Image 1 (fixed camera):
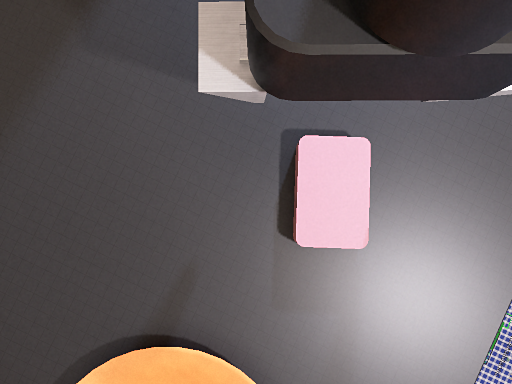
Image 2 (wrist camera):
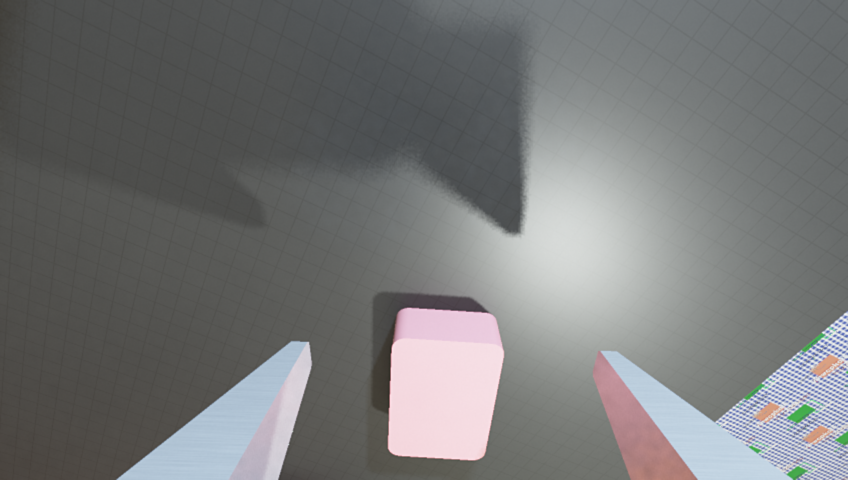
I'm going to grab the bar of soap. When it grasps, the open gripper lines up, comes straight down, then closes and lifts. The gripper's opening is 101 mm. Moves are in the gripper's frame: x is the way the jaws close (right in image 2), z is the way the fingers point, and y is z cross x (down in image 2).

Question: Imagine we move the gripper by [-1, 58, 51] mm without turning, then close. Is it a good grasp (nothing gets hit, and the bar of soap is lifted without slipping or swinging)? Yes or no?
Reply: Yes
